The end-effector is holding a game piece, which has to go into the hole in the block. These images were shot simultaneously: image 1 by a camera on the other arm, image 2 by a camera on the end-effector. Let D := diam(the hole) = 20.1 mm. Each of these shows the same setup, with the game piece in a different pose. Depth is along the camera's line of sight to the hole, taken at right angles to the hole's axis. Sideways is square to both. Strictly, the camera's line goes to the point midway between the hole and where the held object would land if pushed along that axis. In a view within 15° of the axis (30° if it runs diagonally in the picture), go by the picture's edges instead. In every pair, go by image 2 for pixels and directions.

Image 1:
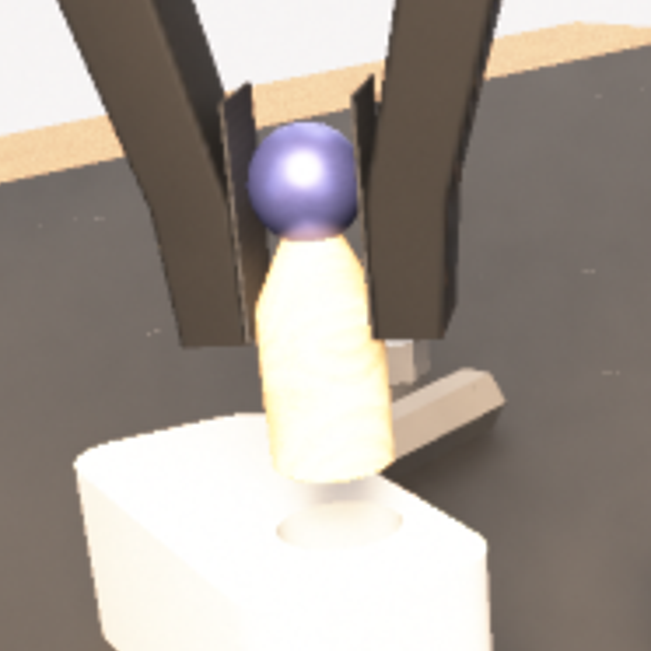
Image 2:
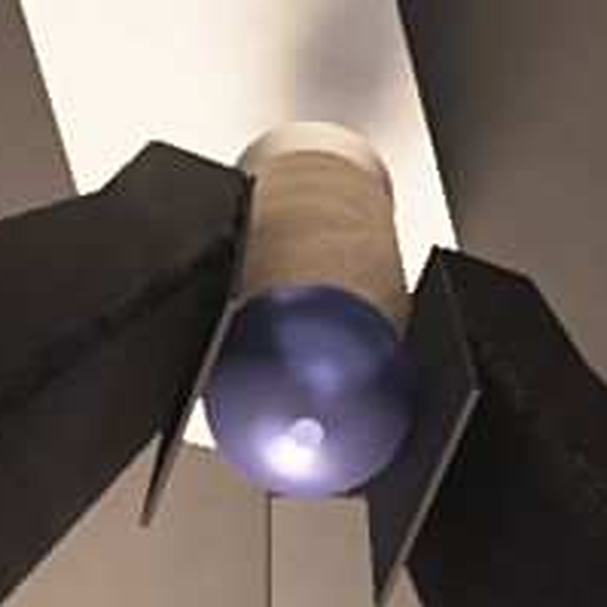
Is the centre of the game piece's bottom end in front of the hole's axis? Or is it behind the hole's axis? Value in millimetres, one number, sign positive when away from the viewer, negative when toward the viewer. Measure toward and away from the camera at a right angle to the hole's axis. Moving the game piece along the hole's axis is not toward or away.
0

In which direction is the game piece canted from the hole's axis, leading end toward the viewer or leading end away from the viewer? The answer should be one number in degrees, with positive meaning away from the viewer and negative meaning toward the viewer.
0

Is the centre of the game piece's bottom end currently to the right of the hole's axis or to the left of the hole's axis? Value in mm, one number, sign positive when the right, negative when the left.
0

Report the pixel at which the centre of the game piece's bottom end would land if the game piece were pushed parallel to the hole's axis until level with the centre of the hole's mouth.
(308,206)

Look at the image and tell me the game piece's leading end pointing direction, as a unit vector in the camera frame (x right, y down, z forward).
[0.01, -0.22, 0.98]

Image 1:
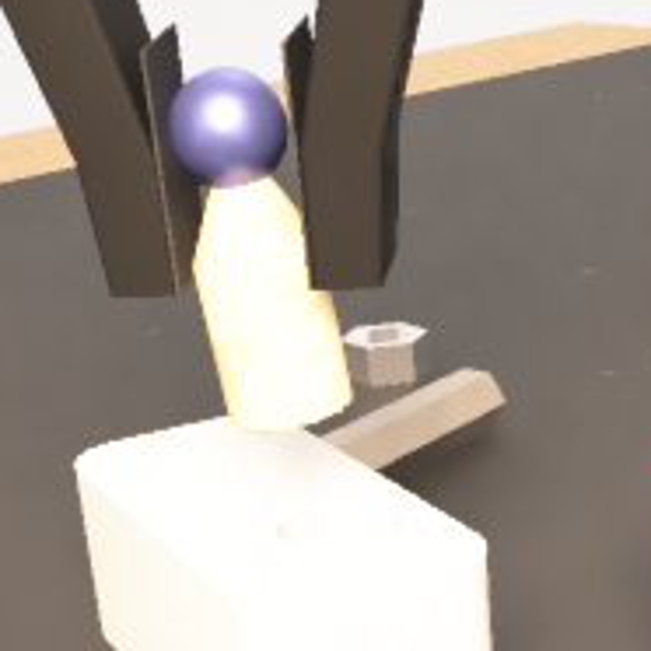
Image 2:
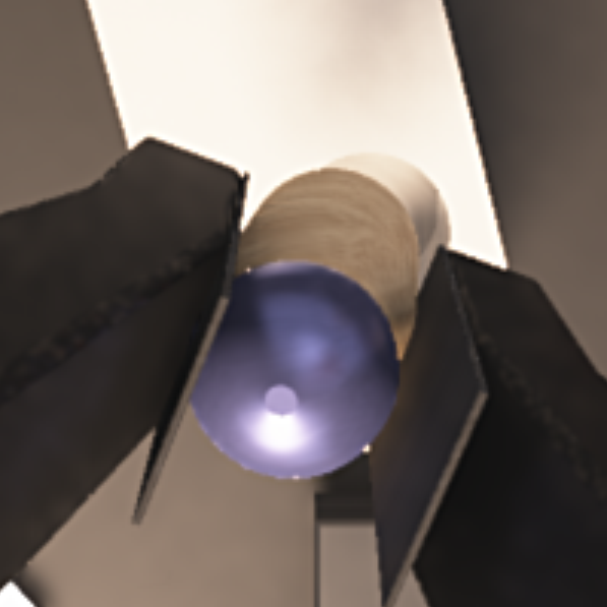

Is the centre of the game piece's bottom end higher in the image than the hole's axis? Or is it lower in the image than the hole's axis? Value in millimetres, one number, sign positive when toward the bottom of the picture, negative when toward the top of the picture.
-2

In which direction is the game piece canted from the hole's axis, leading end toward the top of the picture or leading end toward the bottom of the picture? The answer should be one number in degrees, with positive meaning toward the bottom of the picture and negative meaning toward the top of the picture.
2

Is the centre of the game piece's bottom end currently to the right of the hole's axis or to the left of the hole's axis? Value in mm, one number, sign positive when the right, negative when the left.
-5

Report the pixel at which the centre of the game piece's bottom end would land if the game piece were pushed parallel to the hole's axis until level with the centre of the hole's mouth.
(326,215)

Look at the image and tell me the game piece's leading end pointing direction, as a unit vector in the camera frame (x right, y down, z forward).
[0.10, -0.13, 0.99]

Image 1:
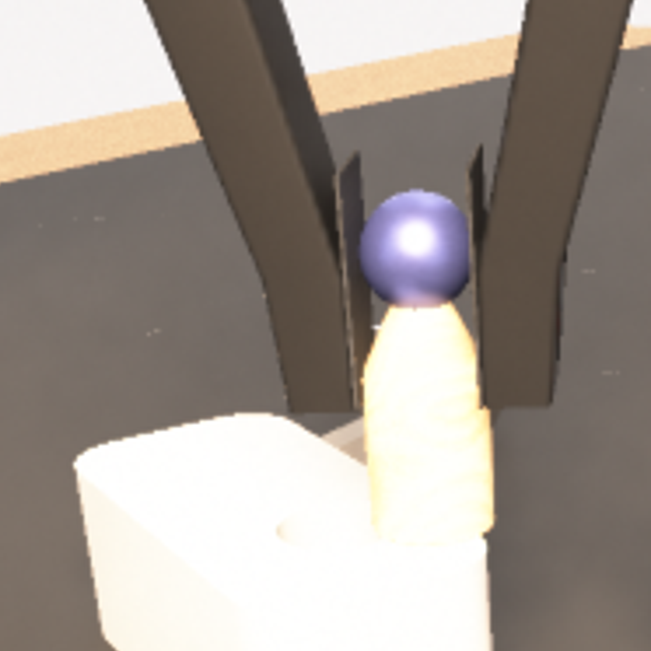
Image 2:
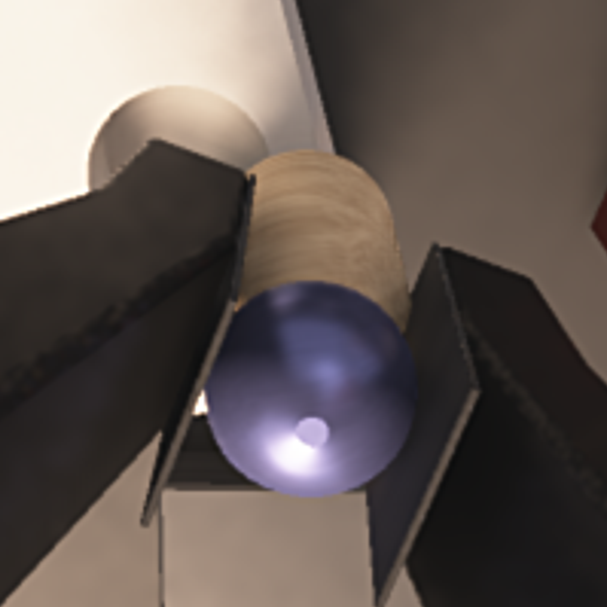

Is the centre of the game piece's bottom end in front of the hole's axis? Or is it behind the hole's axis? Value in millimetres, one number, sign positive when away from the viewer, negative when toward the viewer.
4

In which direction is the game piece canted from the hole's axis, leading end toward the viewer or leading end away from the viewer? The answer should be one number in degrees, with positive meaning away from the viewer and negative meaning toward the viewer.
0

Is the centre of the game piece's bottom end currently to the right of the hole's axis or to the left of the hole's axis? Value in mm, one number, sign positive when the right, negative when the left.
14

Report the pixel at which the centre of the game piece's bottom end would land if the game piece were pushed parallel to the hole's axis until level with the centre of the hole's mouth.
(305,233)

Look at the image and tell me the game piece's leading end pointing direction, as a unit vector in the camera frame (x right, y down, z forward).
[0.00, -0.22, 0.98]

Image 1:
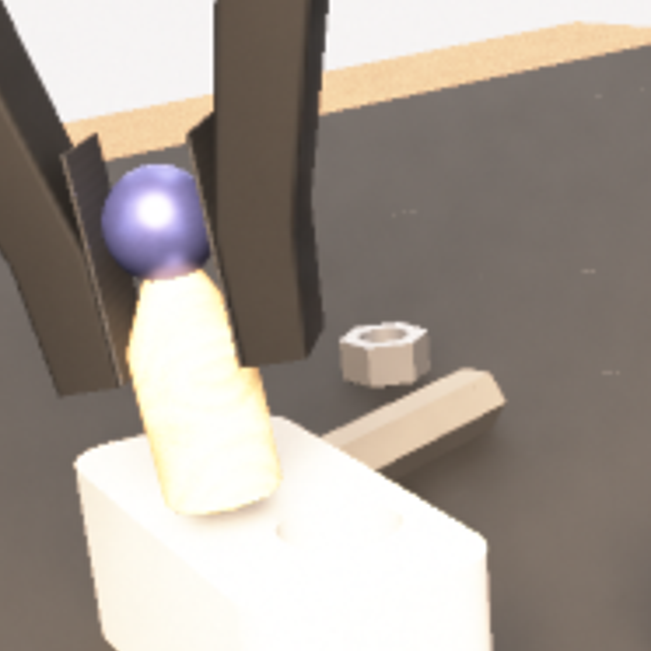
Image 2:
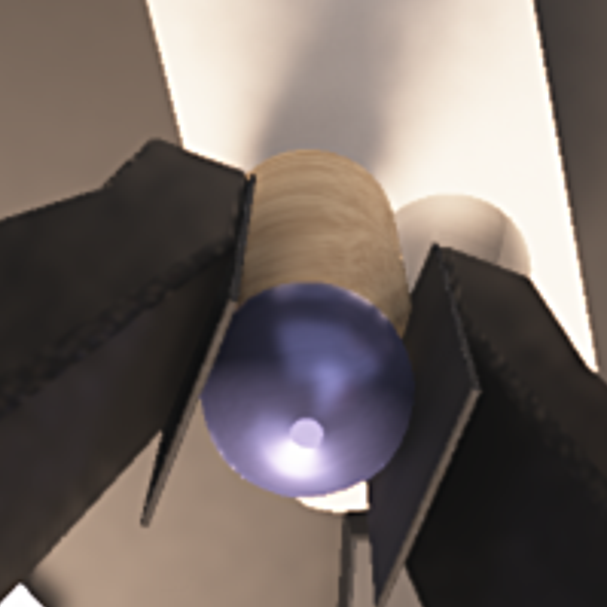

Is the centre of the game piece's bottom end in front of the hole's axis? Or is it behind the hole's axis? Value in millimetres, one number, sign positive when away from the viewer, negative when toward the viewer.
-13

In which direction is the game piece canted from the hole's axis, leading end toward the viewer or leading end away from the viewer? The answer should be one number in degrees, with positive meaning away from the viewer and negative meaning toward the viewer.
5

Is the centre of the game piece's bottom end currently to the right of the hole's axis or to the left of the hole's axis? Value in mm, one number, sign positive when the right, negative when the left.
-12

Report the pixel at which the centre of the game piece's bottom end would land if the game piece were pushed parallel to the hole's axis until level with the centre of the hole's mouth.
(303,216)

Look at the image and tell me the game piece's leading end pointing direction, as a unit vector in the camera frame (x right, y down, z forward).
[0.01, -0.22, 0.98]

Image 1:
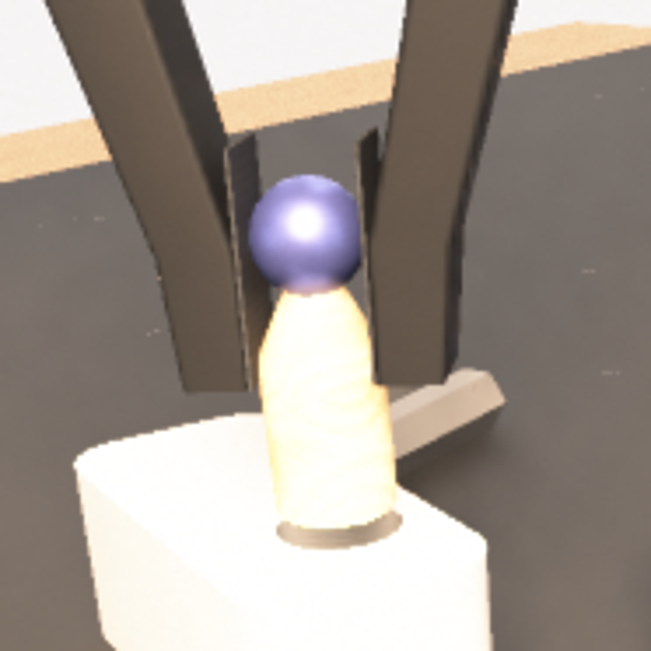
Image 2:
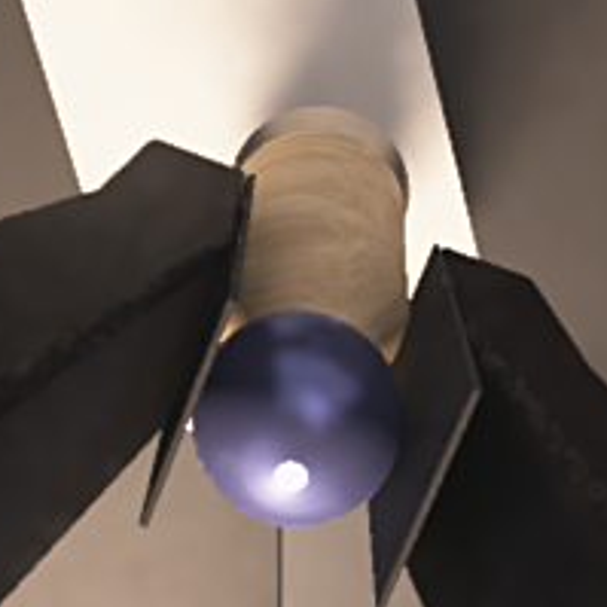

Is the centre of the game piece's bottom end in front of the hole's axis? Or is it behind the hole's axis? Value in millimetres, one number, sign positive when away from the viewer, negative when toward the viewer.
1

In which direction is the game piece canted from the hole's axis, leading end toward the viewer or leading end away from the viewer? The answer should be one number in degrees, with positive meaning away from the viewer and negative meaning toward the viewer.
-4

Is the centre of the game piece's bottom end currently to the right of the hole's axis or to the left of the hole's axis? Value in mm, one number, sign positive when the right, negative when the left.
0

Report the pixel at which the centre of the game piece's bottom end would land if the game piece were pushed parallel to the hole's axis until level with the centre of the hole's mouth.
(316,198)

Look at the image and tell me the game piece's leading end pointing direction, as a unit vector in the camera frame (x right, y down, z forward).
[0.05, -0.34, 0.94]
